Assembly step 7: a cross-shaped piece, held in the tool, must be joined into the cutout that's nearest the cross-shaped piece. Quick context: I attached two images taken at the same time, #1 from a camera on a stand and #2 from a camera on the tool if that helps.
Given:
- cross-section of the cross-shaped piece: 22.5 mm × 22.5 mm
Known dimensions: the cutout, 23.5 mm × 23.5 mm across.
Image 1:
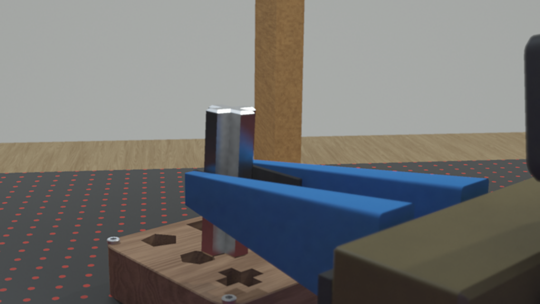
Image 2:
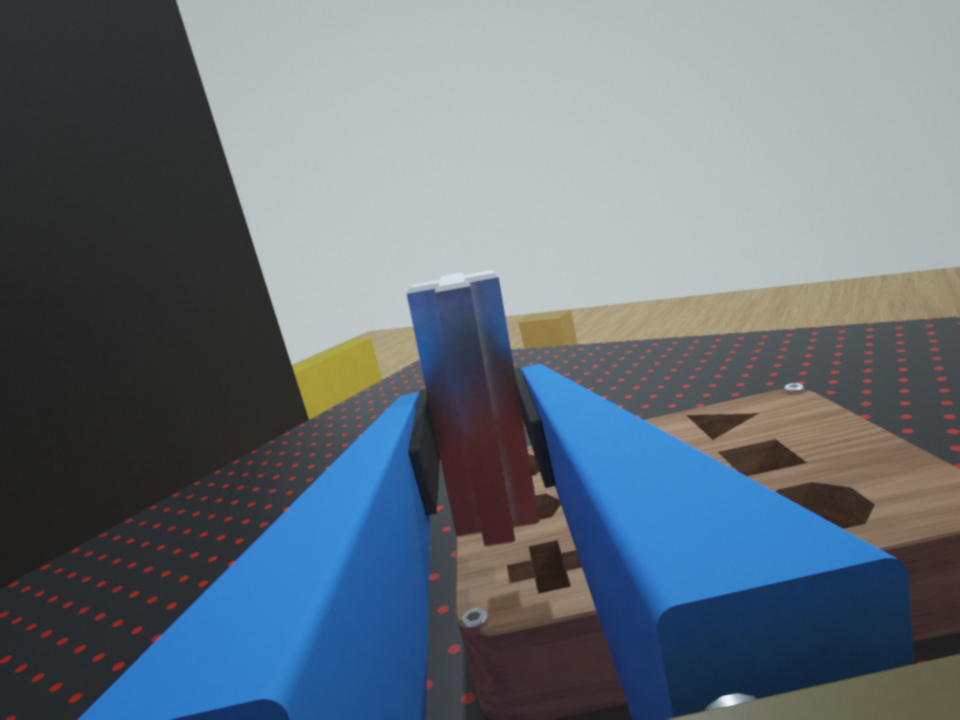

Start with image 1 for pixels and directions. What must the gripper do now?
Swing the cross-shaped piece's top 2° to the left and 2° nearer to the camera, pivoting on its tip. Shift the cross-shaped piece 7 mm to the right and 9 mm further from the camera. Then slide it straight in.

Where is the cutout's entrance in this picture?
(239, 277)

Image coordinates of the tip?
(225, 251)

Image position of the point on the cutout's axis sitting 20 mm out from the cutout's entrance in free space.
(239, 238)

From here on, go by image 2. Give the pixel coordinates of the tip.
(497, 525)

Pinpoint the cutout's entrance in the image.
(548, 565)

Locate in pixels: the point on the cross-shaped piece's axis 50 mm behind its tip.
(464, 348)

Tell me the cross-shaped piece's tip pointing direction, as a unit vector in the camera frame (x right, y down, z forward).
[0.17, 0.95, 0.24]

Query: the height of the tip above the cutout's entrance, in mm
17 mm

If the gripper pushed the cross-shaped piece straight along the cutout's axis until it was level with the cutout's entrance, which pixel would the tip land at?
(510, 578)

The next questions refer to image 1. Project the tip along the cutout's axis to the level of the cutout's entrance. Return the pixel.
(225, 284)
